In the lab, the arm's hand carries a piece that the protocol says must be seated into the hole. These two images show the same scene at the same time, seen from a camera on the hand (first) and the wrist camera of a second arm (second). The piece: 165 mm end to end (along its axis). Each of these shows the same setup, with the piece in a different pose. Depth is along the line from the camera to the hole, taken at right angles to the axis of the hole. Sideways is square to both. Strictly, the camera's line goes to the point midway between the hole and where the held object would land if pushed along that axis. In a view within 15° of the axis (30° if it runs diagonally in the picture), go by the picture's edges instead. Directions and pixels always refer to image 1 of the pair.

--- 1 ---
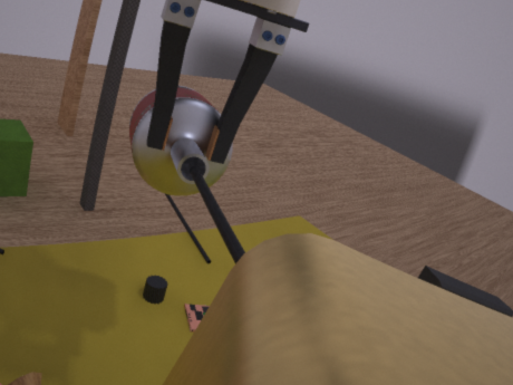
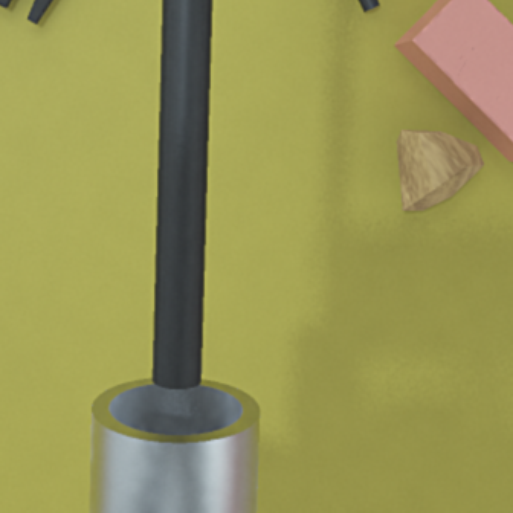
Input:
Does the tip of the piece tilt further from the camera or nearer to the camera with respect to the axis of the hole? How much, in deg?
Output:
0°
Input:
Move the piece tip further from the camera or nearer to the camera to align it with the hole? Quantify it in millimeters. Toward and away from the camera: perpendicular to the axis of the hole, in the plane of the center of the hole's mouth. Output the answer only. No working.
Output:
0 mm
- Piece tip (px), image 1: (194, 170)
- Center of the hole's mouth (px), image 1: (193, 168)
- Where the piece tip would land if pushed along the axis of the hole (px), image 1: (193, 168)

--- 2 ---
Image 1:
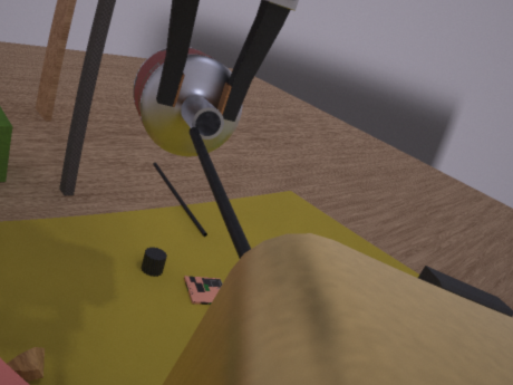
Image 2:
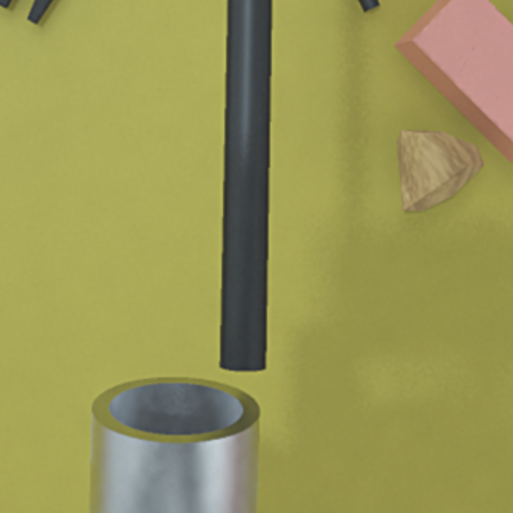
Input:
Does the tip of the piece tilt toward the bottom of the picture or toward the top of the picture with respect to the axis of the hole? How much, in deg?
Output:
Up, 9°
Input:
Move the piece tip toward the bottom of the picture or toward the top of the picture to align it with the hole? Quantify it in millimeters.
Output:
Up, 3 mm
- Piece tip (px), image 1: (193, 131)
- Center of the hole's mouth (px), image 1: (208, 123)
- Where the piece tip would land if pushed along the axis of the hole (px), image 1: (192, 130)

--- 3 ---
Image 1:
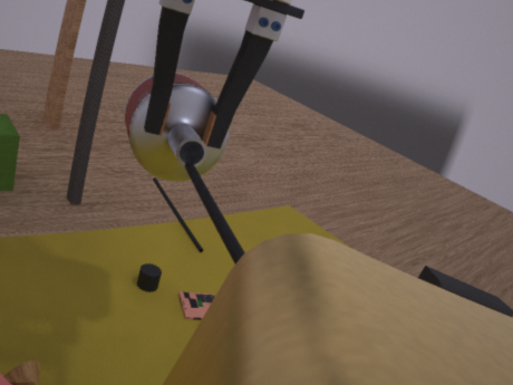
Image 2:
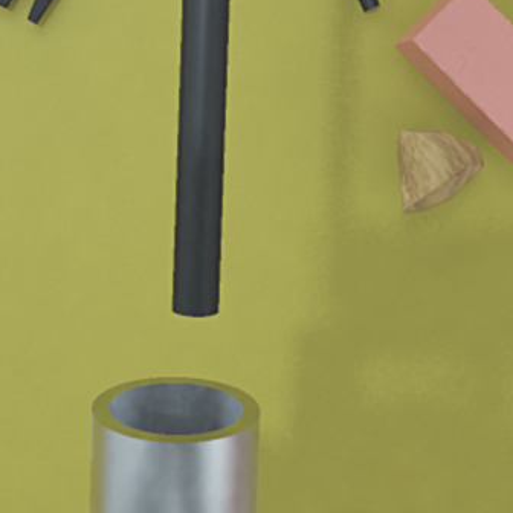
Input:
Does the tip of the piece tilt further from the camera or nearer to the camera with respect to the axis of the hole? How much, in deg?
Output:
0°
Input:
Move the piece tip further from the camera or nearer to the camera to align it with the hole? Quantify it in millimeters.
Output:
Nearer, 2 mm
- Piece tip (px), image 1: (189, 165)
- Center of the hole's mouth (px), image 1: (191, 153)
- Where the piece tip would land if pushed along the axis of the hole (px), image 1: (186, 160)

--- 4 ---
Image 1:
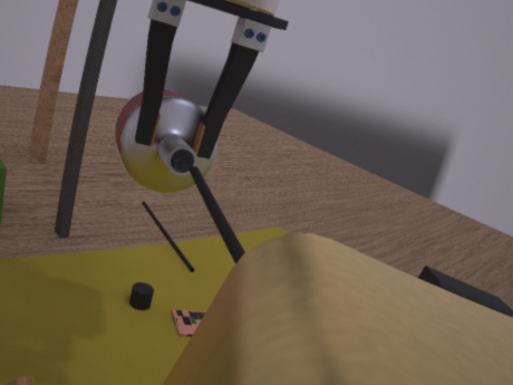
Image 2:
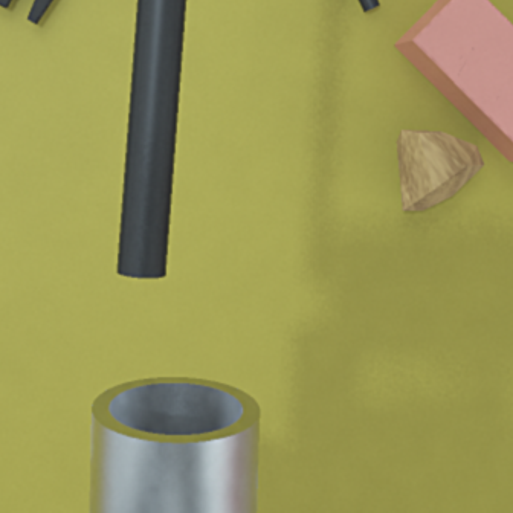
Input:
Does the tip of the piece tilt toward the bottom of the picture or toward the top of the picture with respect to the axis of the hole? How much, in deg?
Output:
Up, 3°
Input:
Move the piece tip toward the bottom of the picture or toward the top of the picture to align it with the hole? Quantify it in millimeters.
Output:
Up, 2 mm
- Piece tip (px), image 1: (194, 170)
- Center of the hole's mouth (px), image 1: (182, 161)
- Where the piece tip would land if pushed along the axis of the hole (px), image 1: (188, 164)
